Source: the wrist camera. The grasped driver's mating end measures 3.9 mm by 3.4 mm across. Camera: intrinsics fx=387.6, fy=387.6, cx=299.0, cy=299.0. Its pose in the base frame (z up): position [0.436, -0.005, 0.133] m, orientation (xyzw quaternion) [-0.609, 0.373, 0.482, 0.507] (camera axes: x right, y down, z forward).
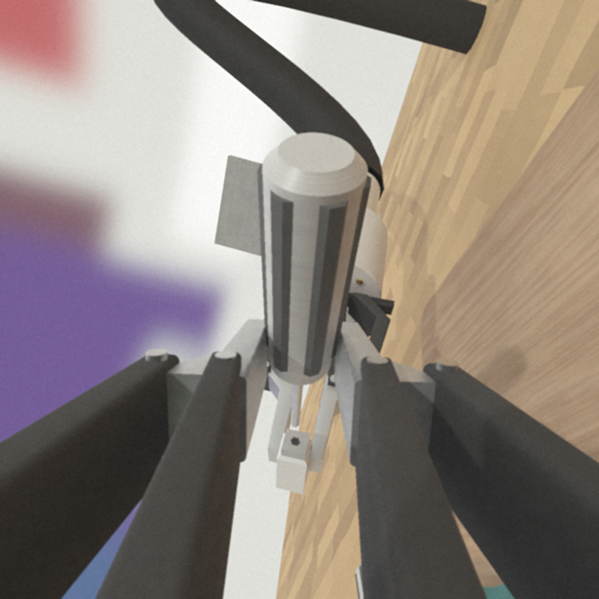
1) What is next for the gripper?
Swing the grasped driver's rear end 8° away from the viewer, pivoting on its tip. Twist it 5° anticlockwise, as seen from its rear end. Shift the grasped driver 1 mm to the right and 2 mm toward the viewer. Then push it straight in.

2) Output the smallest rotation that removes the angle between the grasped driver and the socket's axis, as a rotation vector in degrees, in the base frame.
[-1, 0, 8]

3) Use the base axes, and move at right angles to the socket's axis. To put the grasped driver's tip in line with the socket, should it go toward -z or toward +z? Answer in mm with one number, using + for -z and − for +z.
1

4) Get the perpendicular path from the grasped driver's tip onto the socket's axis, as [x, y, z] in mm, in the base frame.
[-0.7, -1.5, -1.1]

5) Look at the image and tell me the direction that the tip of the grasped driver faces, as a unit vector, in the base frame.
[-0.78, 0.60, -0.15]
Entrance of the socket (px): (295, 441)
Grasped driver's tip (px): (295, 423)
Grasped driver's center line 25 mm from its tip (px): (297, 398)
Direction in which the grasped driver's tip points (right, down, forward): [-0.04, 0.65, 0.76]
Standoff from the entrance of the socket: 12 mm
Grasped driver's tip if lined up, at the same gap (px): (297, 427)
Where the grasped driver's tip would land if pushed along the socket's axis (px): (293, 437)
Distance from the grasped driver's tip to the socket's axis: 2 mm
